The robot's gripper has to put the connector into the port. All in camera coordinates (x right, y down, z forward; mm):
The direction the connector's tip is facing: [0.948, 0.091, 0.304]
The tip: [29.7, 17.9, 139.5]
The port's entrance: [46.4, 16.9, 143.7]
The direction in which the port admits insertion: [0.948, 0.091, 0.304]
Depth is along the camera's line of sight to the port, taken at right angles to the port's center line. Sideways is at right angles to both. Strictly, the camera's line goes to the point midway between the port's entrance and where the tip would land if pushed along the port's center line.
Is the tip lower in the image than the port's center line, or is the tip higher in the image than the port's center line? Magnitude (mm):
2.5 mm lower

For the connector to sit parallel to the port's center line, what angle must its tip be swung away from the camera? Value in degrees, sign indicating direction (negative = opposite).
0

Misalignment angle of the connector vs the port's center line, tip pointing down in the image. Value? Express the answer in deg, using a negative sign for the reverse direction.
0

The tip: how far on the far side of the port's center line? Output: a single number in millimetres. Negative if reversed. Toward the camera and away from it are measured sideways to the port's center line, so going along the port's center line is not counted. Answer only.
1.3
